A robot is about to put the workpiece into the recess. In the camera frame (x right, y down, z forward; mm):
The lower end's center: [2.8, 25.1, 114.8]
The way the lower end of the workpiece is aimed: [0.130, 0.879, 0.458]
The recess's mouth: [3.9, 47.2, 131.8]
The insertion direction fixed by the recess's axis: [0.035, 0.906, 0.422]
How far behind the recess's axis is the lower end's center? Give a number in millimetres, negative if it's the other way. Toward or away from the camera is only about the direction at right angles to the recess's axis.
-6.0
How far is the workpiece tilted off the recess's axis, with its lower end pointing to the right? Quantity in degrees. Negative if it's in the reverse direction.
+5
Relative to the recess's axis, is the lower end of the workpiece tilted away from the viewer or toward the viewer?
away
